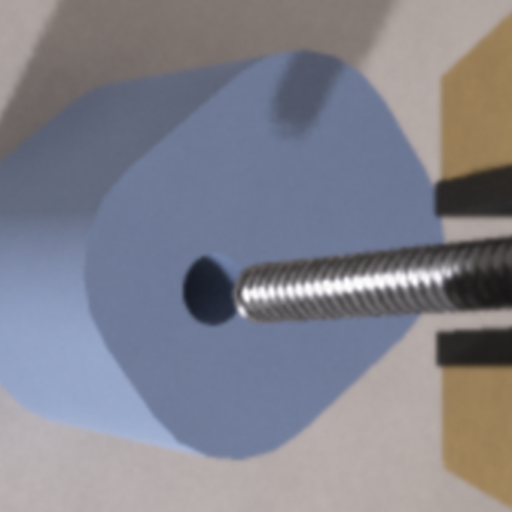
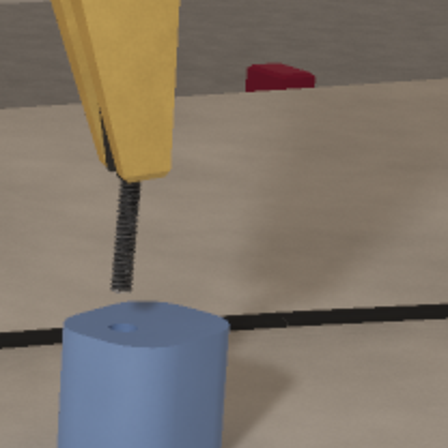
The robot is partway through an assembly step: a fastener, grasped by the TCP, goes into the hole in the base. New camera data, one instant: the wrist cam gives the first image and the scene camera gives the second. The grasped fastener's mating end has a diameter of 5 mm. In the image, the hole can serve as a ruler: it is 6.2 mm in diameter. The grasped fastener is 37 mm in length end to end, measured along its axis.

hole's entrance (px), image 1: x=213, y=289
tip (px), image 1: x=256, y=293
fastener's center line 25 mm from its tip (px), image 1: x=479, y=275
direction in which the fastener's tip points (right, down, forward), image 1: [-0.40, -0.01, 0.92]
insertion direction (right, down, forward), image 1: [-0.35, -0.09, 0.93]
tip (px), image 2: x=120, y=290
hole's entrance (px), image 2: x=123, y=327
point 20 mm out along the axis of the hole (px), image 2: x=128, y=237
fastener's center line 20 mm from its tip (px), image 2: x=129, y=198
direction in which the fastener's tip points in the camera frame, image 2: [-0.08, 0.99, 0.15]
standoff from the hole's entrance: 8.2 mm
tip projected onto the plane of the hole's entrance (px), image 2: x=118, y=327
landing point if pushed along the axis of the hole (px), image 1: x=203, y=290
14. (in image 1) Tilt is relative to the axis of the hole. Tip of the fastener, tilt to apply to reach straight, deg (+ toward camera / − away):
-3°
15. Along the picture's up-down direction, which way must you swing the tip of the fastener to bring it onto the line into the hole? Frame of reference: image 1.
Upward
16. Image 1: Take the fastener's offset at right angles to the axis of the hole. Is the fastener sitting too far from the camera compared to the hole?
No
